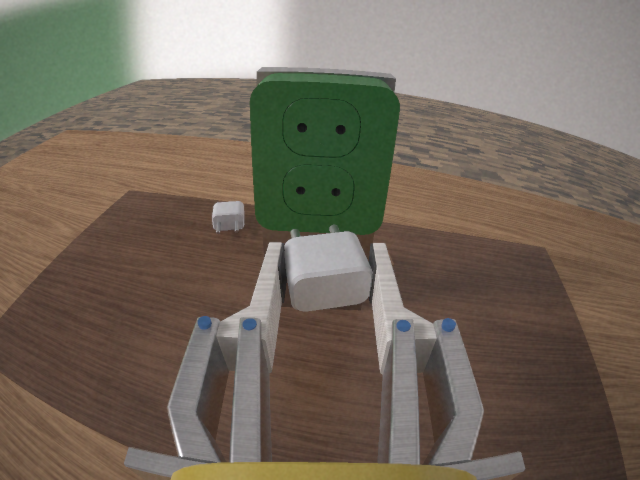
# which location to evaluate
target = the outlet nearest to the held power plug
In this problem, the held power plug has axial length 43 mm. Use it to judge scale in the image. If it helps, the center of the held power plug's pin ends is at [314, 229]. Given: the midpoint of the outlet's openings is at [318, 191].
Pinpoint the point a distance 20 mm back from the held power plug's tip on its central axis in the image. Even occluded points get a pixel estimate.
[322, 255]

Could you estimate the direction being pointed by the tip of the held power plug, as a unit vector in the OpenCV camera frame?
[-0.18, -0.59, 0.79]

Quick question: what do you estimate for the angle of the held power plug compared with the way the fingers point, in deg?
12

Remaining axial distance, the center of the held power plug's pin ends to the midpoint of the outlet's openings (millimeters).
27 mm

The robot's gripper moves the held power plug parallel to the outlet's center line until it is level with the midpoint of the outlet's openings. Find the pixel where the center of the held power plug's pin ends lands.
[316, 202]

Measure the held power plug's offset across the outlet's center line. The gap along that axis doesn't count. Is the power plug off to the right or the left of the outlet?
It's off to the left.

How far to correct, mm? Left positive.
-1 mm

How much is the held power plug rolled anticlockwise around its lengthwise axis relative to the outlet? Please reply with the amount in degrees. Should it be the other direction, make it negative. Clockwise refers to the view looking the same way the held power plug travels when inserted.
3

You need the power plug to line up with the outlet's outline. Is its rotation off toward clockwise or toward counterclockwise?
It's off toward counterclockwise.

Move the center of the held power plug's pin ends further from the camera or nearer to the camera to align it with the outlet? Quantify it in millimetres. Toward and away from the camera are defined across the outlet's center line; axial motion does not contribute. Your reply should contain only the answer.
7 mm nearer

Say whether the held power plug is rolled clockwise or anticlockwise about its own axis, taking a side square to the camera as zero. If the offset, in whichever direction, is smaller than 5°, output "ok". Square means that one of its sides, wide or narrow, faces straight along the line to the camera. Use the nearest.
Clockwise
